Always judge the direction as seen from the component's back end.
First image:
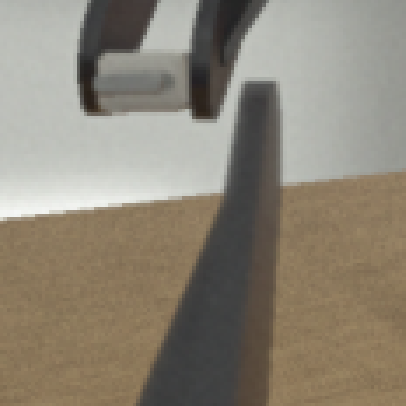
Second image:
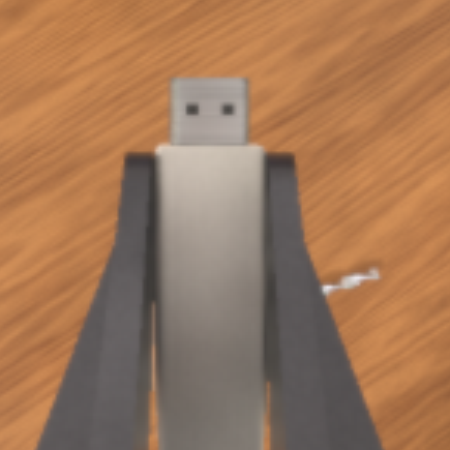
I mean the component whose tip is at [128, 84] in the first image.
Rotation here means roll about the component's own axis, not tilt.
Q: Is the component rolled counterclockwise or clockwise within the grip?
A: Clockwise
